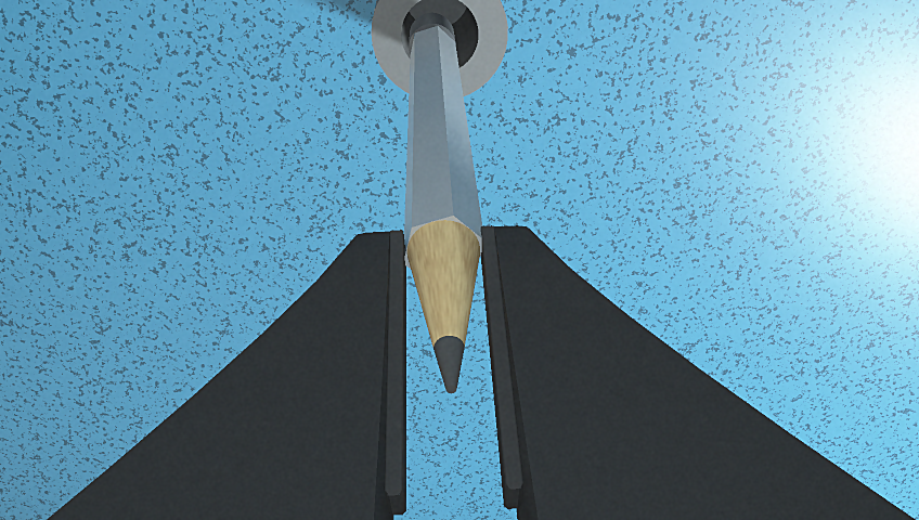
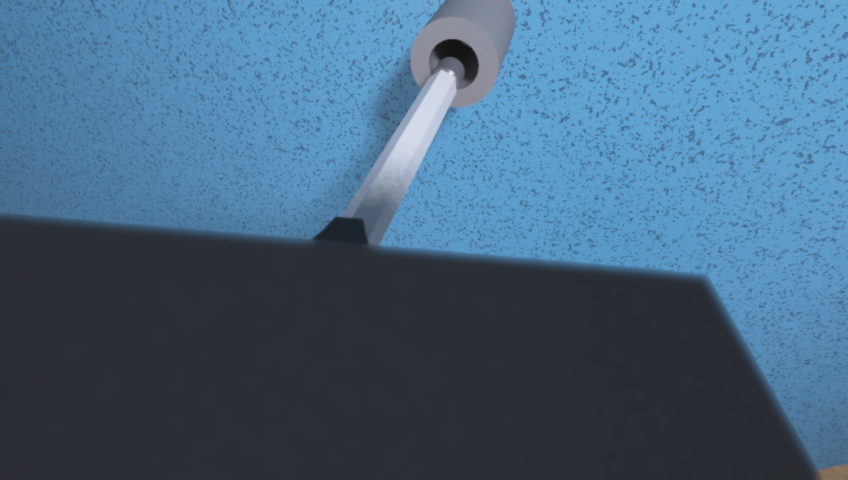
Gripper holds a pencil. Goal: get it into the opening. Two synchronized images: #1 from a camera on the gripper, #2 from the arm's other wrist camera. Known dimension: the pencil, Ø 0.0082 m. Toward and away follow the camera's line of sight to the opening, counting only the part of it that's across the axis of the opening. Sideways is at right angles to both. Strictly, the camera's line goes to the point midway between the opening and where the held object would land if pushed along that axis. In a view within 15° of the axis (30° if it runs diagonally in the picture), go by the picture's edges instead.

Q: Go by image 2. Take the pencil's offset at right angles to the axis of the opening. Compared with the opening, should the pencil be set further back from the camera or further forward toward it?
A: Further forward
